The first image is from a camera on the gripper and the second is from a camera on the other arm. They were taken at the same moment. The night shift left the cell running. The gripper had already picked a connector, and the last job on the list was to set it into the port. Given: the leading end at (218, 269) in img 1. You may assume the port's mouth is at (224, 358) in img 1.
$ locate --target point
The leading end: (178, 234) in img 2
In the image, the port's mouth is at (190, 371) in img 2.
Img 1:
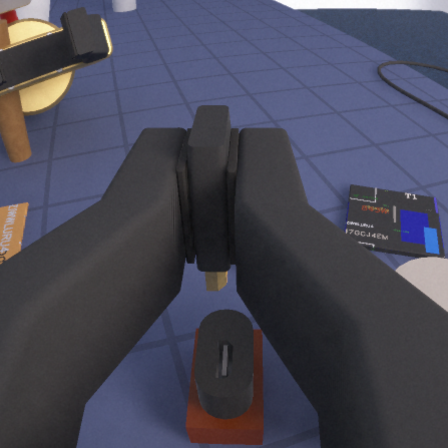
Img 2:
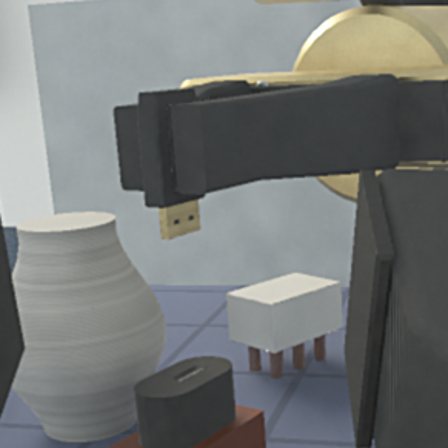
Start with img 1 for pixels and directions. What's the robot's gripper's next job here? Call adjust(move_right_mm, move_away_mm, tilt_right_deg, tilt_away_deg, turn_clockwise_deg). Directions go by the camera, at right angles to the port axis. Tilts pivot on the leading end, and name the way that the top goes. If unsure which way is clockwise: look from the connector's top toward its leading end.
adjust(0.0, 0.1, 0, 0, 0)
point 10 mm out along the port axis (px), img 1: (223, 341)
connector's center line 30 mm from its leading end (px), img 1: (211, 164)
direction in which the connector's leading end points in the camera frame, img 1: [-0.01, 0.81, 0.58]
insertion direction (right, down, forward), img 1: [-0.01, 0.82, 0.58]
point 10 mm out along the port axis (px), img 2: (187, 339)
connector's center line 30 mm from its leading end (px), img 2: (169, 124)
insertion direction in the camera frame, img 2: [0.06, 0.96, 0.27]
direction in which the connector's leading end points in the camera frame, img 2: [0.05, 0.96, 0.26]
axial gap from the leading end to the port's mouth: 40.7 mm
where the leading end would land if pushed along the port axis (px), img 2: (191, 371)
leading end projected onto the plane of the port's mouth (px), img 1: (224, 358)
